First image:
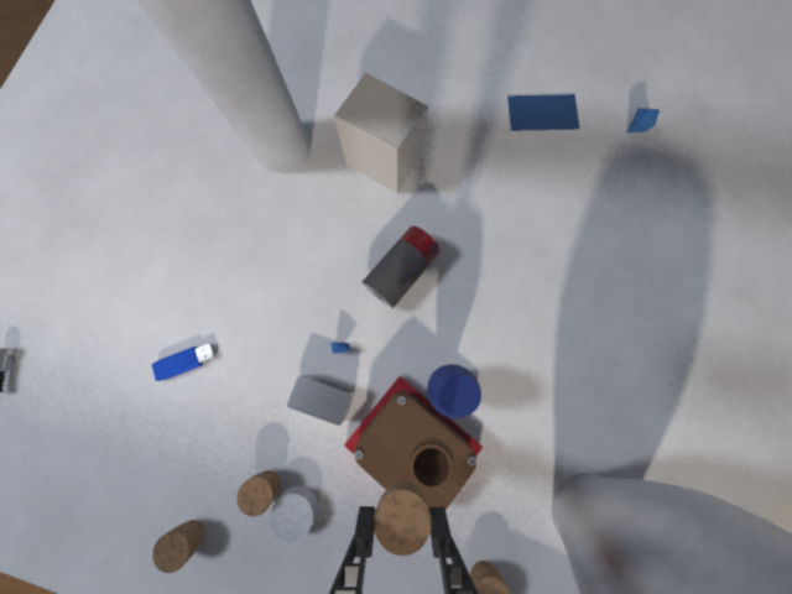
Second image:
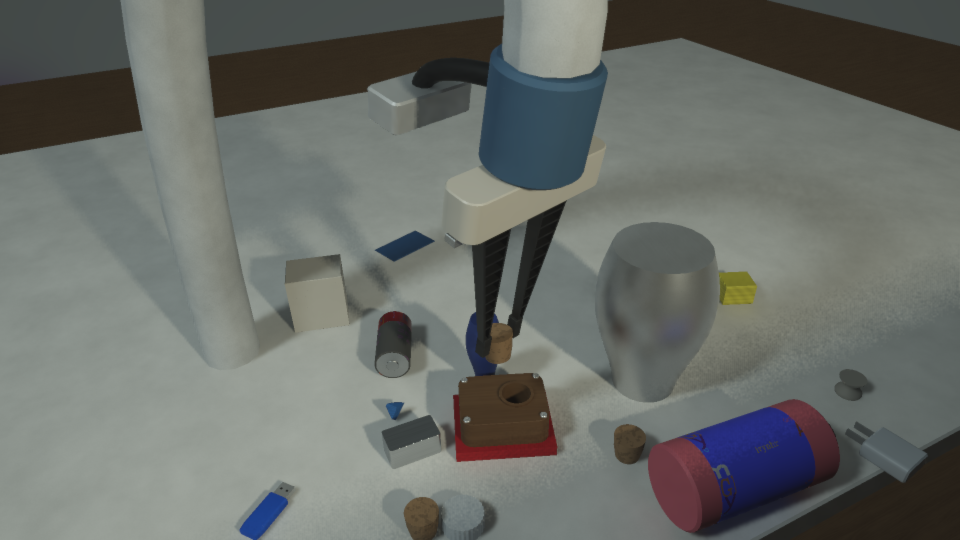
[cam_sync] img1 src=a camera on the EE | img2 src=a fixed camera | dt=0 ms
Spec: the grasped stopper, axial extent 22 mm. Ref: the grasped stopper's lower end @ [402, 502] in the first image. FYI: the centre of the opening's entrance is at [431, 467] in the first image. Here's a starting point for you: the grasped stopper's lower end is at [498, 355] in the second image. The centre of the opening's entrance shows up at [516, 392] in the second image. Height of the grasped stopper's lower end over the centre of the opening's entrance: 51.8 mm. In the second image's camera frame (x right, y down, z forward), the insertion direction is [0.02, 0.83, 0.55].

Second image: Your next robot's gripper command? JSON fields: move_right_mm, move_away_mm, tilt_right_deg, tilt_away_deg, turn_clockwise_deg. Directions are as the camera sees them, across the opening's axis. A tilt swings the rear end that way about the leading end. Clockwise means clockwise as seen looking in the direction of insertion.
{"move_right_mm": 14.5, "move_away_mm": 13.7, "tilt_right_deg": 4, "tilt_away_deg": -2, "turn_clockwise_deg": 0}
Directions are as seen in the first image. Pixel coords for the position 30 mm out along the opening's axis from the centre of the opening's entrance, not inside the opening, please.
[436, 485]
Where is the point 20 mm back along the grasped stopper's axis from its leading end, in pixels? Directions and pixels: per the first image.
[402, 520]
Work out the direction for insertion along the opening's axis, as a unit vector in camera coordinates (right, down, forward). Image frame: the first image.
[0.00, 0.18, 0.98]
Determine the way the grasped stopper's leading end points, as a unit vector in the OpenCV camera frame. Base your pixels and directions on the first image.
[0.02, 0.24, 0.97]
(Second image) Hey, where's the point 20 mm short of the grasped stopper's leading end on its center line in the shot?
[496, 334]
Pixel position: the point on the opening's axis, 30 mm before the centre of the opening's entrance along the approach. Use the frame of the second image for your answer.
[516, 365]
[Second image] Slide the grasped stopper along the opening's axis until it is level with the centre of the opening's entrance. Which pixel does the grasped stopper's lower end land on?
[498, 404]
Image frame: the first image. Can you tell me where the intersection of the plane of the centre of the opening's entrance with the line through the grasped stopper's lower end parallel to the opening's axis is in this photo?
[401, 465]
